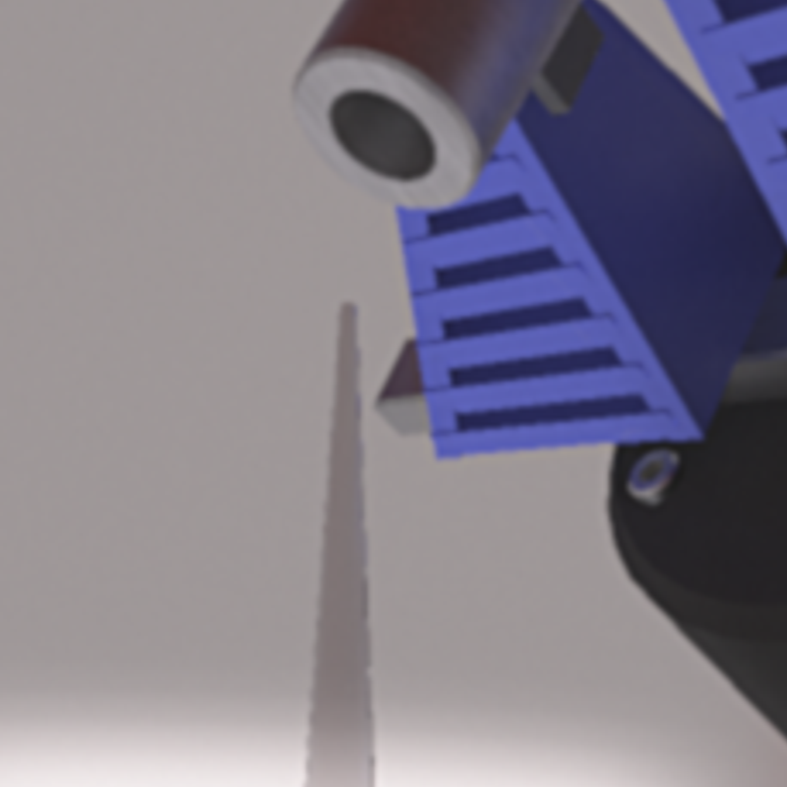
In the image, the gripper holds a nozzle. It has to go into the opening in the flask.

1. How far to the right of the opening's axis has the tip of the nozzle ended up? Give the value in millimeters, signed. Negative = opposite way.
3.6

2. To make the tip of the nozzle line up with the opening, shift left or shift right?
left

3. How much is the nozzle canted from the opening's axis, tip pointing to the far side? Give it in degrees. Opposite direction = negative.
11.2

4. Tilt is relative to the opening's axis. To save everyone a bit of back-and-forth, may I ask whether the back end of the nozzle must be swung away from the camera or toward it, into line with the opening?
Away
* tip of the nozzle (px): [348, 307]
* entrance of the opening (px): [382, 136]
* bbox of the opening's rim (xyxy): [328, 89, 437, 181]
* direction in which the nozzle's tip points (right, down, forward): [0.04, -0.93, 0.36]
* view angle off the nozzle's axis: 52.8 degrees
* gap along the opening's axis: 12.1 mm
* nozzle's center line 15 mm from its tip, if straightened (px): [236, 499]
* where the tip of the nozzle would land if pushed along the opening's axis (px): [432, 162]
